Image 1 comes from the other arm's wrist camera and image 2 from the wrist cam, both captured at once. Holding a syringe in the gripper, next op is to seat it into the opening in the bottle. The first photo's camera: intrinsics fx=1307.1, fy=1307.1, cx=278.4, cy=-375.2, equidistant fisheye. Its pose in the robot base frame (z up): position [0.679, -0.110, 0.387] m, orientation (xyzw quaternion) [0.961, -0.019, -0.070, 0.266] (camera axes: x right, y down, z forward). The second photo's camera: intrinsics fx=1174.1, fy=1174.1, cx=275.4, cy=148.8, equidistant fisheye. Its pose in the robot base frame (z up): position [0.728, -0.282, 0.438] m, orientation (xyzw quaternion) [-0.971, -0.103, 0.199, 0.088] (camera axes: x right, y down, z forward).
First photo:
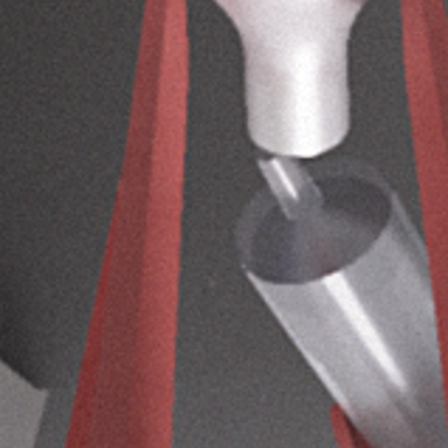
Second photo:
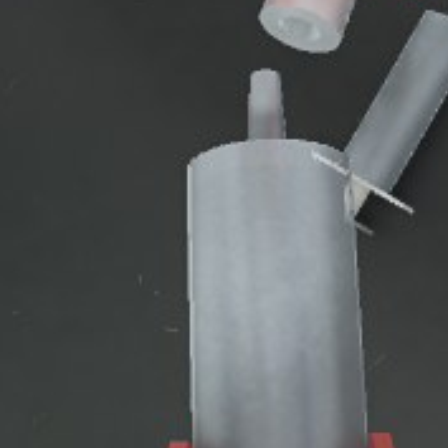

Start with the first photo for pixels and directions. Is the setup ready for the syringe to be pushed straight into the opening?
No. Tilt the syringe's back end 21° left and 5° closer to the camera, pivoting on its tip. Shift the syringe 4 mm right and 4 mm closer to the camera. Then guide it straight in.
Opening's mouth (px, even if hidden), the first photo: (298, 125)
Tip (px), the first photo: (270, 149)
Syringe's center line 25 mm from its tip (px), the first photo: (340, 263)
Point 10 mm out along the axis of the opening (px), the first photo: (300, 186)
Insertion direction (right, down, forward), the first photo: [-0.04, -0.97, -0.26]
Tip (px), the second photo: (265, 76)
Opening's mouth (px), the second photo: (299, 28)
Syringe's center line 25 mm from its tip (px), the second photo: (271, 240)
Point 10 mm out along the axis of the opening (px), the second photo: (277, 87)
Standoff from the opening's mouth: 7 mm
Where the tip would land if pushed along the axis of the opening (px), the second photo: (280, 38)
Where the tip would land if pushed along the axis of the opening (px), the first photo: (268, 108)
